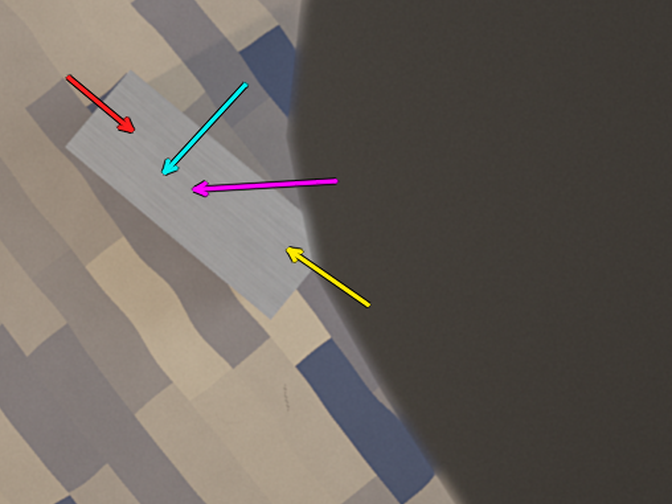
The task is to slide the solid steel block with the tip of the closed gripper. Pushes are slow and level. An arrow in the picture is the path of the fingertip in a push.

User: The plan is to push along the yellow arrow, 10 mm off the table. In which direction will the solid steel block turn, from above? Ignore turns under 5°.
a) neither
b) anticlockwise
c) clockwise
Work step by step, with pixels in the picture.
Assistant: The push goes from [368, 304] to [289, 249].
In the picture, it goes mostly left.
The center of mass is at [202, 189].
The push's line passes through the center of mass.
Pushing left, through the center of mass, slides it with almost no turn.
Answer: a
